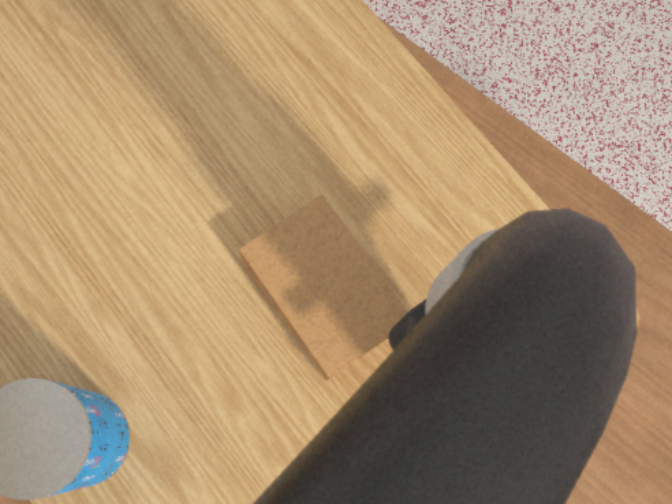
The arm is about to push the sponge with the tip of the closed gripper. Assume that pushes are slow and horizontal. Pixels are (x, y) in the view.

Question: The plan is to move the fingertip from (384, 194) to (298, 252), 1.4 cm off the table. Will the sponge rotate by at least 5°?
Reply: Yes
